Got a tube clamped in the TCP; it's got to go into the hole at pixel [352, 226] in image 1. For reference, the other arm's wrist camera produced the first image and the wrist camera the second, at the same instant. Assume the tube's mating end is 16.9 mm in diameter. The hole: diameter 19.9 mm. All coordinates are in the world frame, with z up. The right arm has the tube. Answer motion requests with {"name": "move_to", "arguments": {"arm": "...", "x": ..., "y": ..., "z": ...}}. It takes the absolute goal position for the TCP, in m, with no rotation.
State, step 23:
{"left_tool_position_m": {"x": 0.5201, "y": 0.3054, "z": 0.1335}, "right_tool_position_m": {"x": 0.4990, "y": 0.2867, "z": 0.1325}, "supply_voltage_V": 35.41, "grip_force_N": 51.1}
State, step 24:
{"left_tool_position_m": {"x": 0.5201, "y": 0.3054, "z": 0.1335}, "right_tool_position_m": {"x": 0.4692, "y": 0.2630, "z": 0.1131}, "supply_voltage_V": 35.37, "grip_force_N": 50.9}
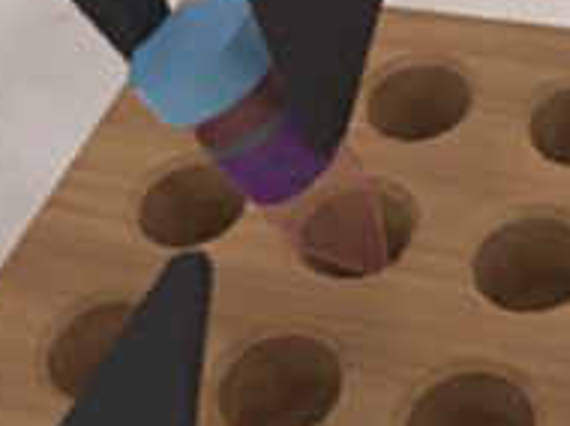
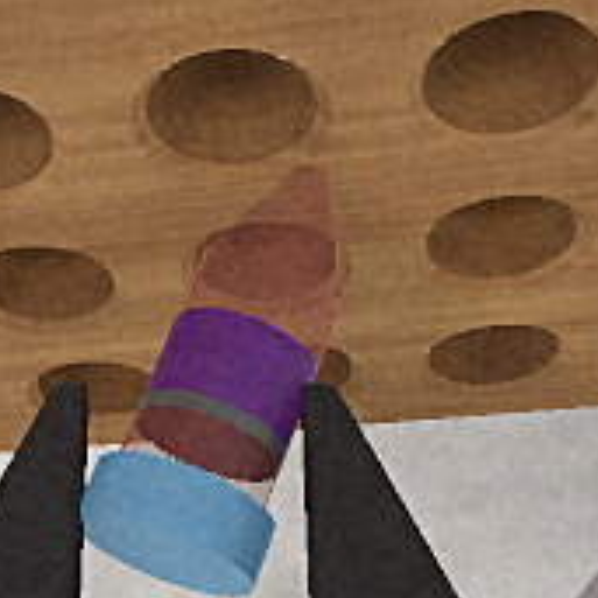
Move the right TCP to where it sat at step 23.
{"name": "move_to", "arguments": {"arm": "right", "x": 0.4990, "y": 0.2867, "z": 0.1325}}
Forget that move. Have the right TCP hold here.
{"name": "move_to", "arguments": {"arm": "right", "x": 0.4692, "y": 0.2630, "z": 0.1131}}
